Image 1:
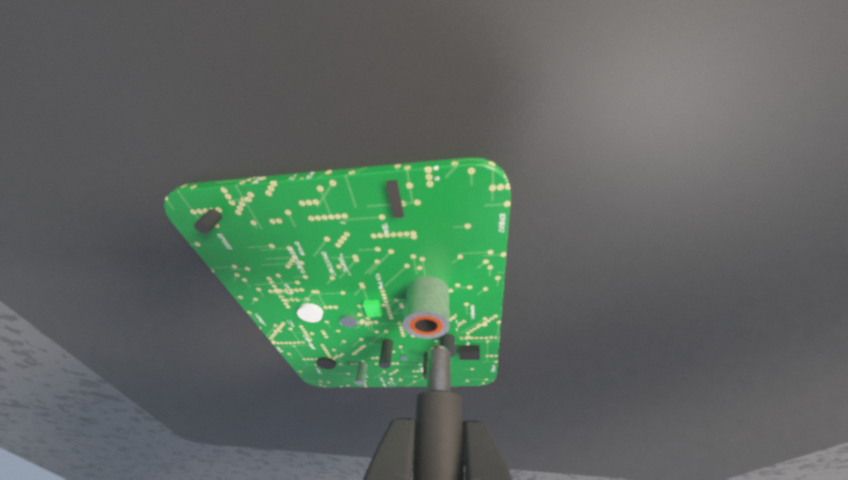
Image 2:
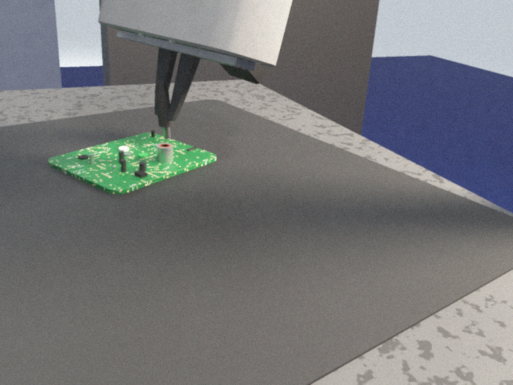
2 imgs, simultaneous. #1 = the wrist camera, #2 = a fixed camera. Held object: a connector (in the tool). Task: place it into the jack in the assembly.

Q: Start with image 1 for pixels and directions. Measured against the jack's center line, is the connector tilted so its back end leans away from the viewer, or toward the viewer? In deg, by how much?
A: away, 7°
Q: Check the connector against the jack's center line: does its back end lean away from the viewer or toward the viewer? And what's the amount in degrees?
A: away, 7°
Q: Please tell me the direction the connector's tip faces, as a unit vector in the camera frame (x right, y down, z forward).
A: [0.04, -0.74, 0.67]
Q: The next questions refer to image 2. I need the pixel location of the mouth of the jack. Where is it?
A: (164, 145)
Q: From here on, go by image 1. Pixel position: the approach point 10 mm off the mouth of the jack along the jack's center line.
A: (424, 361)
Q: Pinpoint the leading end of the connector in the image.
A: (439, 349)
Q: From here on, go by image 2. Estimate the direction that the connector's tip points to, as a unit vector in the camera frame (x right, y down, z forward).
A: [0.03, 0.87, 0.48]
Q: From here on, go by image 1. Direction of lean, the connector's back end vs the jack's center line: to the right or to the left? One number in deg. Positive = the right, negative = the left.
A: 0
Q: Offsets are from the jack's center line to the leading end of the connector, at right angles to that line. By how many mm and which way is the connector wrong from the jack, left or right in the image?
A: 3.5 mm right
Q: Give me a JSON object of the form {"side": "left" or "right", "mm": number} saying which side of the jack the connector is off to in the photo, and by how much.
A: {"side": "right", "mm": 3.5}
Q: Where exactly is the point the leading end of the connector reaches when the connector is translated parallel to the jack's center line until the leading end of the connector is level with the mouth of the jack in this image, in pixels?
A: (439, 326)
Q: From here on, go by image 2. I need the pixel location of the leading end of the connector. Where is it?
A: (167, 138)
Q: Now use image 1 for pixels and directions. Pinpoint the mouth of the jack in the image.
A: (426, 325)
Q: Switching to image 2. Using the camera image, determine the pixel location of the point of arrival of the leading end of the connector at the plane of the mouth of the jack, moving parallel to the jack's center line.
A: (167, 146)
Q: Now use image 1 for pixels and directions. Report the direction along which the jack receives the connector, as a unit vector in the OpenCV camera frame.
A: [0.04, -0.65, 0.76]
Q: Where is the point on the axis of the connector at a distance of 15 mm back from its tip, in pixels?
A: (438, 417)
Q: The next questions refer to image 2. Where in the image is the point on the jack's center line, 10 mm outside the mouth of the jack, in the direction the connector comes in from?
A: (164, 132)
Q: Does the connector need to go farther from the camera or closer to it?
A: Farther from the camera, by 2.9 mm.
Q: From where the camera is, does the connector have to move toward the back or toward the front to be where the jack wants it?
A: back
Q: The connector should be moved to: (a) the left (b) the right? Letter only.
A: a
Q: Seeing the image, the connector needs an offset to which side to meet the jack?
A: The left
